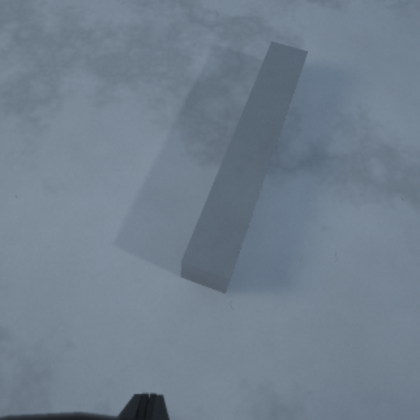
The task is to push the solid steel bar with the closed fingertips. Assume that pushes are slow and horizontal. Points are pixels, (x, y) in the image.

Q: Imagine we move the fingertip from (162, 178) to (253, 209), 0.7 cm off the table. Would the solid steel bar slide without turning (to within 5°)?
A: No.
